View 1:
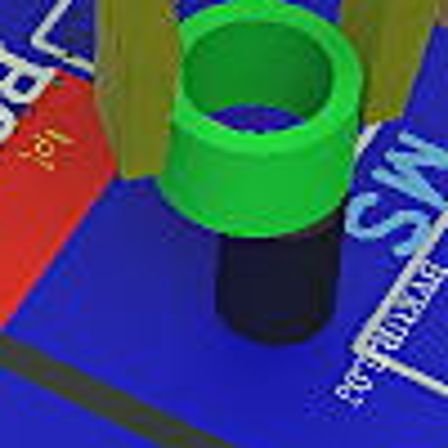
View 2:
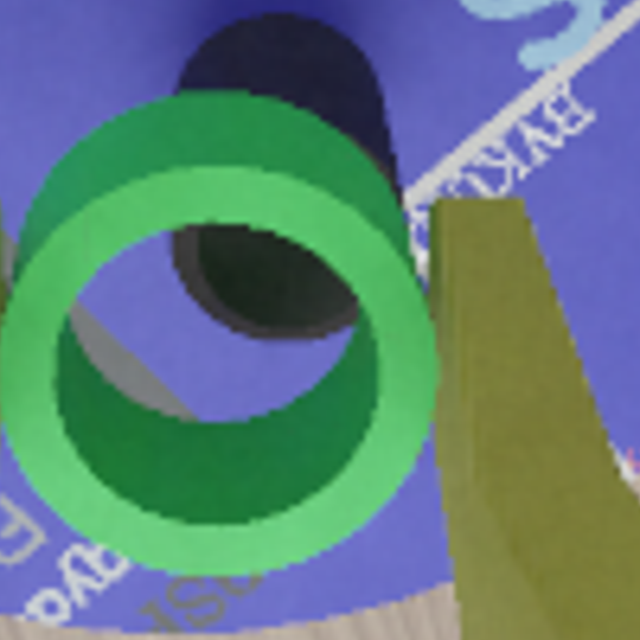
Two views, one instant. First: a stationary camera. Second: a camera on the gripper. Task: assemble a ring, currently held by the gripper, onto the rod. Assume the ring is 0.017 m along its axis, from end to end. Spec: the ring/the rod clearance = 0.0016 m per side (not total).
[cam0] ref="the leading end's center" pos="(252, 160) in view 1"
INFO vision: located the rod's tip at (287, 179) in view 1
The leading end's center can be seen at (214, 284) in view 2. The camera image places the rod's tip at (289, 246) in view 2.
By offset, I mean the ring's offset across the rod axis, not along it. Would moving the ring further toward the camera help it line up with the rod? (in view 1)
No
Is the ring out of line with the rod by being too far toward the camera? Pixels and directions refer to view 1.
Yes
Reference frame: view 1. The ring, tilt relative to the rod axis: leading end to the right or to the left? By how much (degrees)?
right, 1°
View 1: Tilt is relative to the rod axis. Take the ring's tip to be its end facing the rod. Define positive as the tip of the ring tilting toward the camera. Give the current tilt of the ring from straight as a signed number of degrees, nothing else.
3
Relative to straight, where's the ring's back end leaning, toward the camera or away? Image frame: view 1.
It's leaning away from the camera.
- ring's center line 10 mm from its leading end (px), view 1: (255, 109)
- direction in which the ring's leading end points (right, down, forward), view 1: [0.02, 0.62, 0.78]
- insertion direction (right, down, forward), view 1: [0.01, 0.57, 0.82]
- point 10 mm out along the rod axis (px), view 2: (295, 306)
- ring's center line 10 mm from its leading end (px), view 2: (215, 338)
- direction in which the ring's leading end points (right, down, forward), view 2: [0.00, -0.35, 0.94]
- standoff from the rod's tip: 6.1 mm
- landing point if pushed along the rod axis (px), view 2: (213, 248)
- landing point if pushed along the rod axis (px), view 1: (250, 189)
